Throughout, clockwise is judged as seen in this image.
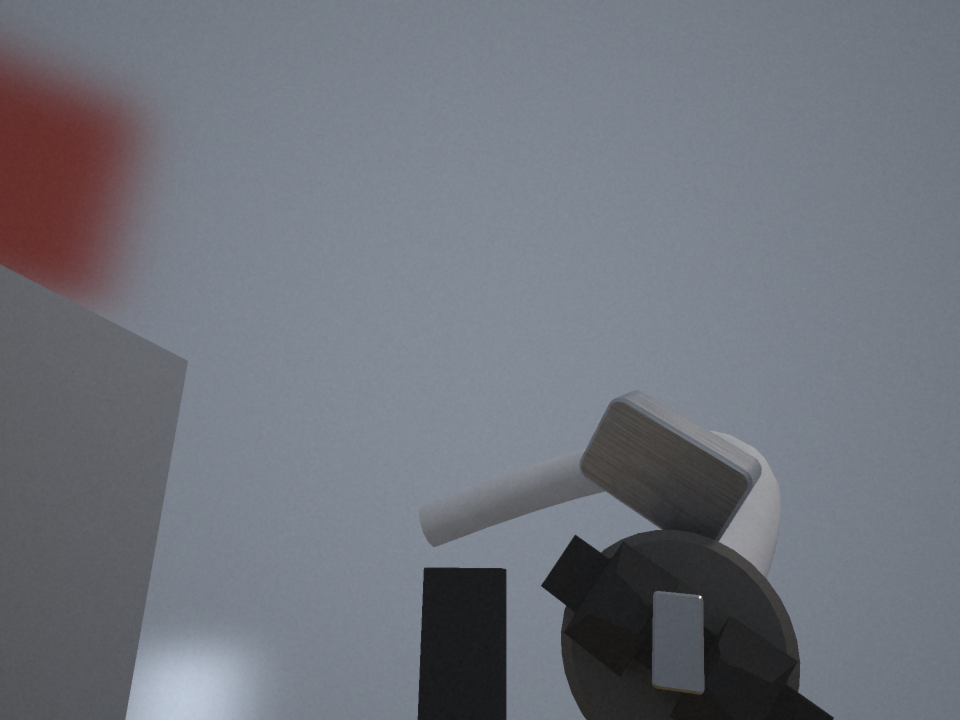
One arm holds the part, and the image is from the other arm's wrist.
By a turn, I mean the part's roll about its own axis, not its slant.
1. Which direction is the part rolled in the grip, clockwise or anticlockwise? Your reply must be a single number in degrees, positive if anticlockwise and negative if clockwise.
31

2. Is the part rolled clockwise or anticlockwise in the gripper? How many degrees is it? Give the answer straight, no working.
Anticlockwise, 31°
